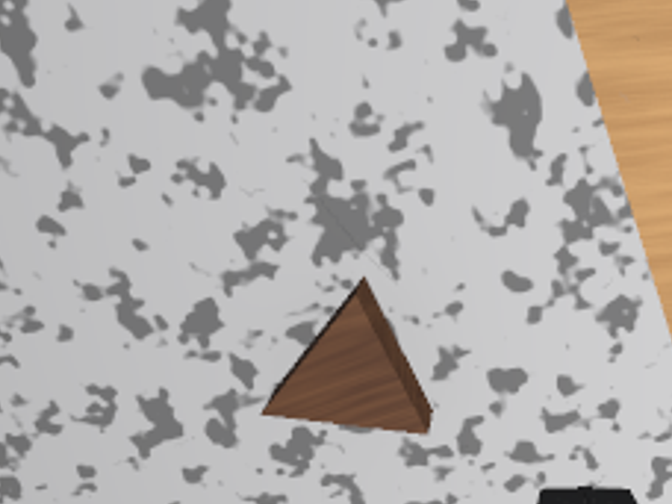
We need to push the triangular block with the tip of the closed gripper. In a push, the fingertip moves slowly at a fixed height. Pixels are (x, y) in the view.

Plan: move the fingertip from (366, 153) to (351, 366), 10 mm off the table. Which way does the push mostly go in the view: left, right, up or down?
down

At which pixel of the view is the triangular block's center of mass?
(352, 371)

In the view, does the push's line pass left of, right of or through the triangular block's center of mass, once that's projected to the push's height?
Through it

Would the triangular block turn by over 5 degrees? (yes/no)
no
